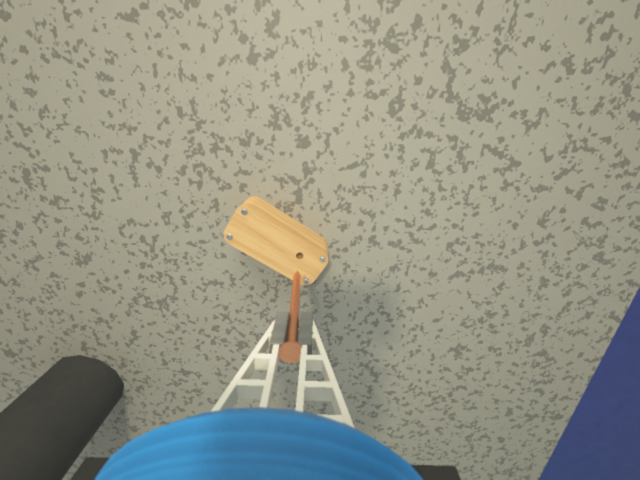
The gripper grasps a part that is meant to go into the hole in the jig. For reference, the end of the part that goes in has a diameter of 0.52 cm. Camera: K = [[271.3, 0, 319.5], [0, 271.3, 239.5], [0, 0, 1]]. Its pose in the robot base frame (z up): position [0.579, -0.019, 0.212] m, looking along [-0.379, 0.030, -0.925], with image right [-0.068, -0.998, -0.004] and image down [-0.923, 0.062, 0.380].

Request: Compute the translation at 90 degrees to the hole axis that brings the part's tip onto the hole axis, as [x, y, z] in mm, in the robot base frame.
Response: [-1.1, 0.5, 0.0]
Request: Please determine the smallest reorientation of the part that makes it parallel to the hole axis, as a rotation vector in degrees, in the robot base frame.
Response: [-2, 1, 0]
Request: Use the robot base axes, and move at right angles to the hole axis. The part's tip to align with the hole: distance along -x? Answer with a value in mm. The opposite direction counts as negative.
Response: 1.1
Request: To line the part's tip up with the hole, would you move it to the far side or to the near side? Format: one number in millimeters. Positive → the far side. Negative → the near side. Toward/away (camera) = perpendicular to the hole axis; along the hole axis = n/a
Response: 1.2
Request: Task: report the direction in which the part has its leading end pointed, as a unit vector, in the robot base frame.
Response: [0.03, 0.04, -1.00]
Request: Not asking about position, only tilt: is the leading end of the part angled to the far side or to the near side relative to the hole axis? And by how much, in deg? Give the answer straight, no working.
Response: 1° to the near side
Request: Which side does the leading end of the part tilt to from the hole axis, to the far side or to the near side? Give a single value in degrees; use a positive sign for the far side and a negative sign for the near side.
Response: -1
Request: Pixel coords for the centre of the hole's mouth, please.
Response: (299, 255)
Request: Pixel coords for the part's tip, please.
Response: (297, 270)
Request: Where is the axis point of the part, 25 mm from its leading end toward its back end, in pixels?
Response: (295, 292)
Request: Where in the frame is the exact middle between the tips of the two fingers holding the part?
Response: (295, 317)
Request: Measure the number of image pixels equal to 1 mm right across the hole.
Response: 1.3
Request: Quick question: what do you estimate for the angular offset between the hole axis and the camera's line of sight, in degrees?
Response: 26
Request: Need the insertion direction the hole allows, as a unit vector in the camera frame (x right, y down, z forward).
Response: [0.00, -0.38, 0.92]
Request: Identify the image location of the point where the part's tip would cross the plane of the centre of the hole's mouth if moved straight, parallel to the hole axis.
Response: (300, 254)
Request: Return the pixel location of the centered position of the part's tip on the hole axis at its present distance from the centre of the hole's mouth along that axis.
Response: (297, 272)
